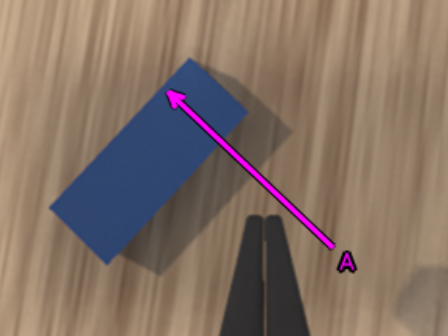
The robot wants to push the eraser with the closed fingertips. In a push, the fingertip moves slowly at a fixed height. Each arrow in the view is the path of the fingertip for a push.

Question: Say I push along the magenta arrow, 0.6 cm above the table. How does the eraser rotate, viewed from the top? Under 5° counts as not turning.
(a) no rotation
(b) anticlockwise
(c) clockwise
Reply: b
